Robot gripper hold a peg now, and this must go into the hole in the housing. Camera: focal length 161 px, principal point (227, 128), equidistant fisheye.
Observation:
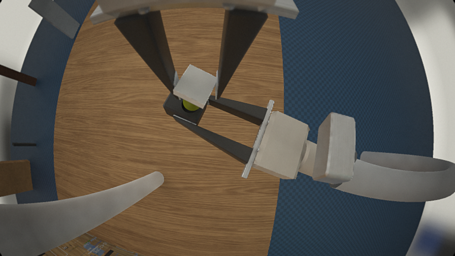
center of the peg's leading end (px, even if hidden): (192, 102)
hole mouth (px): (190, 104)
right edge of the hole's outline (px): (199, 104)
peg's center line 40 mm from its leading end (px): (196, 85)
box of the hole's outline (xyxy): [181, 96, 199, 113]
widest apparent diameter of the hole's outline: 18 px
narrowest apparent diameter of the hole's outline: 17 px
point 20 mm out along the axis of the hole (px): (190, 97)

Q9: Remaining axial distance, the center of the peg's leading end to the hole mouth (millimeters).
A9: Can't tell exactly from this far: about 0 to 13 mm. A closer look would settle it.
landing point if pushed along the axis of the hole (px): (192, 105)

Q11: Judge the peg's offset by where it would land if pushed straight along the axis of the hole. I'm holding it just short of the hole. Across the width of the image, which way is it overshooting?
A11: To the right.

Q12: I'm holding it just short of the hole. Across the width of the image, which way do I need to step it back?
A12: To the left.

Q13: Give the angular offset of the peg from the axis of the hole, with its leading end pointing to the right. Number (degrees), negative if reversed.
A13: -5.0

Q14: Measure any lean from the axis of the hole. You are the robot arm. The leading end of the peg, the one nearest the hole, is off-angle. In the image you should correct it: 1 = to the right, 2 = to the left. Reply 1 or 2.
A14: 1
